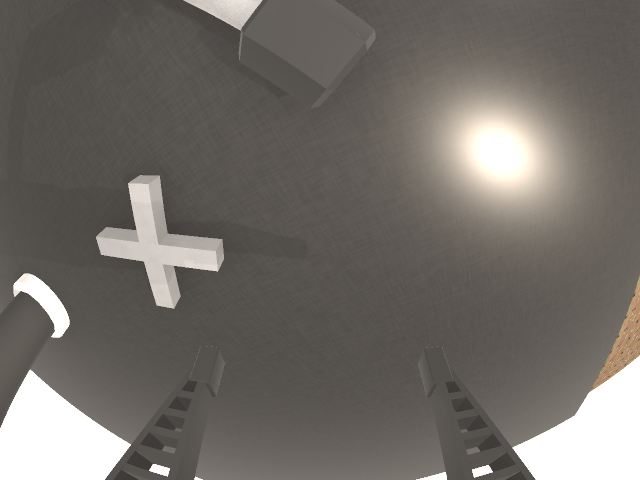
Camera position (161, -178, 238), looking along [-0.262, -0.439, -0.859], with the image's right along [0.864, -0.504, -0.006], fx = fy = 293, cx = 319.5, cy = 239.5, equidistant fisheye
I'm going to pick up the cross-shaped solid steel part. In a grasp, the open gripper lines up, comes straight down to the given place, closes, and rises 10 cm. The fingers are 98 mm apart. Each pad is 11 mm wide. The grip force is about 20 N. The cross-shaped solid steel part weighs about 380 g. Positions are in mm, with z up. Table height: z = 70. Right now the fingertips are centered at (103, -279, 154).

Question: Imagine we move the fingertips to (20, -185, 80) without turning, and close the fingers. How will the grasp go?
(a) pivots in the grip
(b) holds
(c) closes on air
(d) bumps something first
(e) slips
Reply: b

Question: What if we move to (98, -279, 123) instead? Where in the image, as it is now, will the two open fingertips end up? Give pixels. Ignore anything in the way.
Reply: (230, 314) and (400, 316)

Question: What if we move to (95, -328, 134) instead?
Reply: (273, 375) and (422, 372)

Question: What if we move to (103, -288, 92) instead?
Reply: (255, 289) and (402, 289)

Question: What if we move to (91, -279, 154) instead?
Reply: (206, 360) and (398, 364)

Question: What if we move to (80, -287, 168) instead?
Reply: (198, 394) and (389, 401)

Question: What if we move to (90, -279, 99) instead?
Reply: (229, 293) and (381, 294)

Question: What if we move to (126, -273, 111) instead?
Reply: (265, 277) and (436, 275)
